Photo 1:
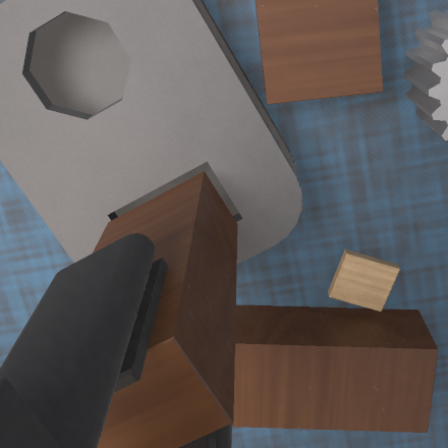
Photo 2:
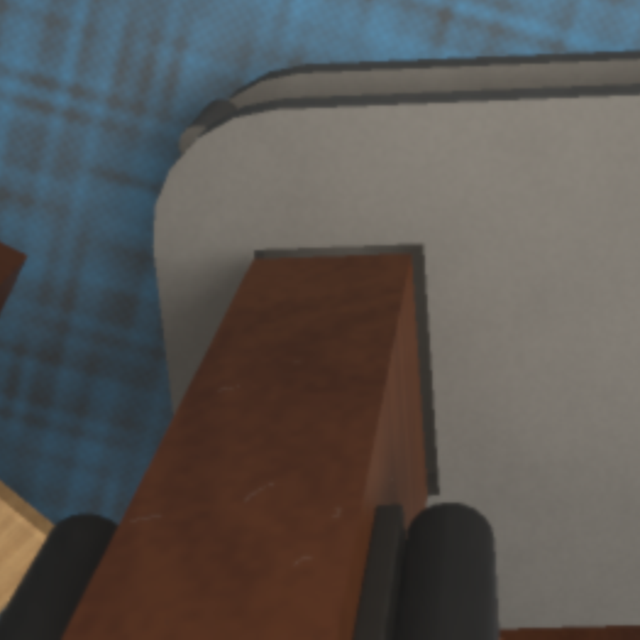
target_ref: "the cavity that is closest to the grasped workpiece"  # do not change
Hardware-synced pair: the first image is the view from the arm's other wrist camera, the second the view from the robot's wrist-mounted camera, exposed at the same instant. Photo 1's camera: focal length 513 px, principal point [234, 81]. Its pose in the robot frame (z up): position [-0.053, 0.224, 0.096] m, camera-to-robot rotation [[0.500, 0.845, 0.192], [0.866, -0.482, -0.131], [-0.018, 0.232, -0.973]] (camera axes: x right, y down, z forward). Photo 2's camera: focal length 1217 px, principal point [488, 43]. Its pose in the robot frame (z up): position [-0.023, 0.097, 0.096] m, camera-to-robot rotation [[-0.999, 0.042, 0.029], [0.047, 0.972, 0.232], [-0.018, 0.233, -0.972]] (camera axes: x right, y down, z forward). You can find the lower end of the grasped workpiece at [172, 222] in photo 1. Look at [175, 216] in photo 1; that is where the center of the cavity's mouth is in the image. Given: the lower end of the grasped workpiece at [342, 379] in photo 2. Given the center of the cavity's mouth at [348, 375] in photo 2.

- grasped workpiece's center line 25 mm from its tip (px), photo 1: [159, 274]
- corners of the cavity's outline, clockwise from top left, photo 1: [107, 215], [207, 161], [243, 218], [144, 269]
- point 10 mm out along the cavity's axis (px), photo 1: [170, 234]
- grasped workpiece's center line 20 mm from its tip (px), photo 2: [317, 474]
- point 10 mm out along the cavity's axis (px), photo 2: [337, 419]
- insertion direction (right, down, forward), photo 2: [0.02, -0.23, 0.97]
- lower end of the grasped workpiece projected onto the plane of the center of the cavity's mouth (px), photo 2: [344, 370]
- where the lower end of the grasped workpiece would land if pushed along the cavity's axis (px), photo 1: [173, 219]
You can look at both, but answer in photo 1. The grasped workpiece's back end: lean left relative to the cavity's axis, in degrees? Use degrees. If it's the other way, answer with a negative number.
0.0
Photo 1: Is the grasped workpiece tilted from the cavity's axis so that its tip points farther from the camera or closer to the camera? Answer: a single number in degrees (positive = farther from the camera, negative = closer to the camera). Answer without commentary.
0.1
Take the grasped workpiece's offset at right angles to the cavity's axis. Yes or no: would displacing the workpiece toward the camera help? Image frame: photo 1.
Yes
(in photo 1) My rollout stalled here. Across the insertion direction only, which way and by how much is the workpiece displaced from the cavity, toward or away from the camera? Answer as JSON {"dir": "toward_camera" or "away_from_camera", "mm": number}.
{"dir": "away_from_camera", "mm": 0.8}
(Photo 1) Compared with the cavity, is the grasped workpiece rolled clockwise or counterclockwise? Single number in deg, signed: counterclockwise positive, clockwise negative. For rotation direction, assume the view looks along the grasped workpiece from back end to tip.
0.0
